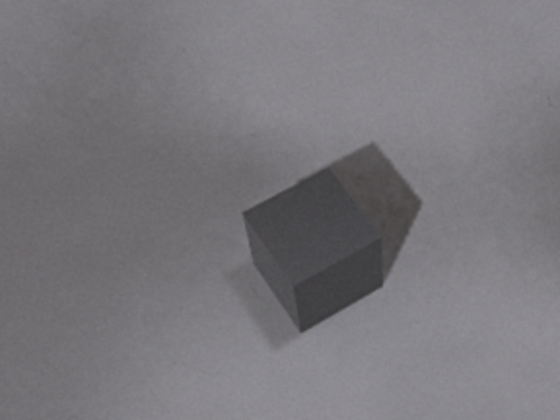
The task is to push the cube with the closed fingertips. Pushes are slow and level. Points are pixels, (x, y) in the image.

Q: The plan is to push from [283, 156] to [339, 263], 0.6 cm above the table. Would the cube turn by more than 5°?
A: Yes
